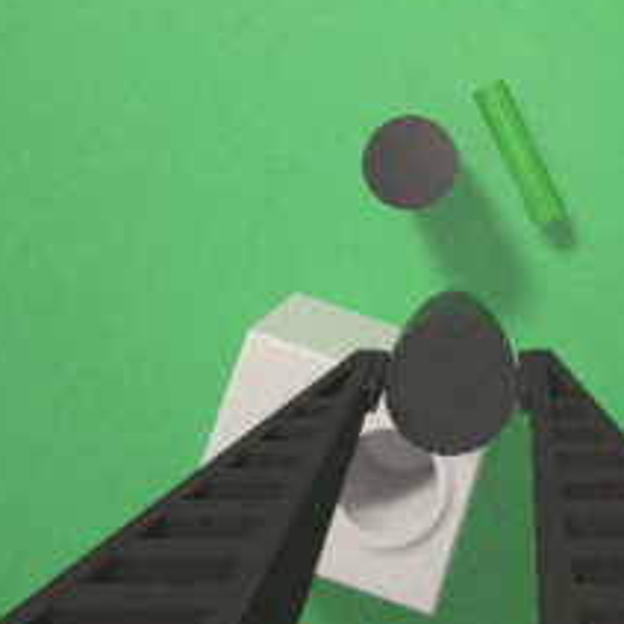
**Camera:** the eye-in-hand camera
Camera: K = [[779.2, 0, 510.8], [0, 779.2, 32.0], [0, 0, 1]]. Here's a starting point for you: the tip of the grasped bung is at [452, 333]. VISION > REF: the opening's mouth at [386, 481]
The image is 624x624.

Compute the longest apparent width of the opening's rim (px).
108

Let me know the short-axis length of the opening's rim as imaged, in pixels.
101

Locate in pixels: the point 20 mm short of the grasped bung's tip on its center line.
[452, 357]

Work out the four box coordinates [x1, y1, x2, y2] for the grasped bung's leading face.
[410, 290, 494, 376]

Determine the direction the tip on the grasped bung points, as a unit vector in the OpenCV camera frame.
[-0.07, 0.12, 0.99]

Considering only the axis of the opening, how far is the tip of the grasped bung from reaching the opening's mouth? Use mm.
11.6 mm

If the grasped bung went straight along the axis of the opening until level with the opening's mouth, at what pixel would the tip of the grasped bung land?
[455, 321]

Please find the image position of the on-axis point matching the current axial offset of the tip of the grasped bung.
[379, 503]

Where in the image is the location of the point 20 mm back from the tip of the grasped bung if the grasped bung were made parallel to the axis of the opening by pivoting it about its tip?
[446, 357]

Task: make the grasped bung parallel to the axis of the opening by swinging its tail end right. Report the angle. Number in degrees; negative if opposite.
-3

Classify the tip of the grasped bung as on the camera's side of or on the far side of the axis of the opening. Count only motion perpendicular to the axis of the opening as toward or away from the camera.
camera's side

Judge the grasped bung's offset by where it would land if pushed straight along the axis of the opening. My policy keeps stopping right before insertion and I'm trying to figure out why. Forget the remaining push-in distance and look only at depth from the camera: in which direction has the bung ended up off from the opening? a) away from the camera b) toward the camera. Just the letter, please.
b

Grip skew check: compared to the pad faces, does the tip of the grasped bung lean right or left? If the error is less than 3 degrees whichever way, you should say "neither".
left
